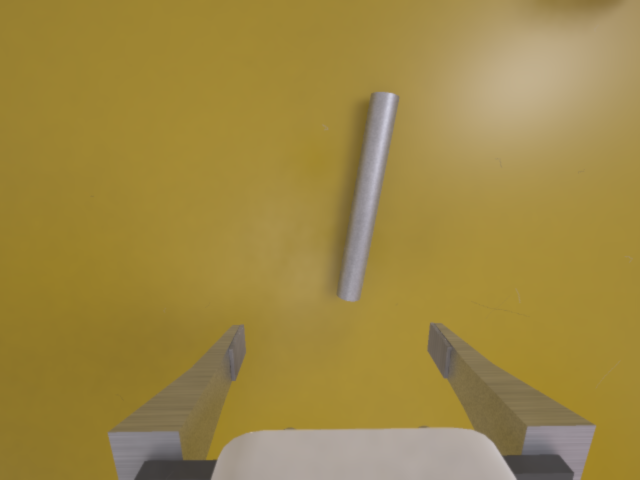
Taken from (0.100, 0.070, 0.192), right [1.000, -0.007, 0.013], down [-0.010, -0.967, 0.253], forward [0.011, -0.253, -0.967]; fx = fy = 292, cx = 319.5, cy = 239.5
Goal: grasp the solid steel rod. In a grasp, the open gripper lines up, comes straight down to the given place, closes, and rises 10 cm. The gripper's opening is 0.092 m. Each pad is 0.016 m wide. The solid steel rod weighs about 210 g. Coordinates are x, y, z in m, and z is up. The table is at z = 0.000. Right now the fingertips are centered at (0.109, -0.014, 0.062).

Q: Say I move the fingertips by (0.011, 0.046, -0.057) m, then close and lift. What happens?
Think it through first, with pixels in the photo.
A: Open fingertips: (278, 224) and (419, 223)
Their height above the table: 0.006 m
Way in: clear.
The fingers overlap it by 0.011 m from their tips.
Width at the pads: 0.019 m
Once gripped, the pads press on it head-on.
Weight: about 210 g
Center of mass: (365, 204), 0.013 m horizontally from the middle of where it's gripped
The pads can hold that.
Answer: It's held firmly, and lifts cleanly.

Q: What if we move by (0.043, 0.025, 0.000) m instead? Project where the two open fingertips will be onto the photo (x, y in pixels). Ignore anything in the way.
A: (331, 291) and (521, 289)

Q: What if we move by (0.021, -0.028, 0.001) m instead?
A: (288, 385) and (463, 383)

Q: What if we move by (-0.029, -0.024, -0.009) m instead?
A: (200, 367) and (366, 365)

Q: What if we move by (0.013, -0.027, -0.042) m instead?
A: (282, 337) and (420, 336)

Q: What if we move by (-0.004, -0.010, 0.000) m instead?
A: (238, 355) and (418, 353)

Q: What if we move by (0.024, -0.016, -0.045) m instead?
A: (299, 319) and (436, 318)
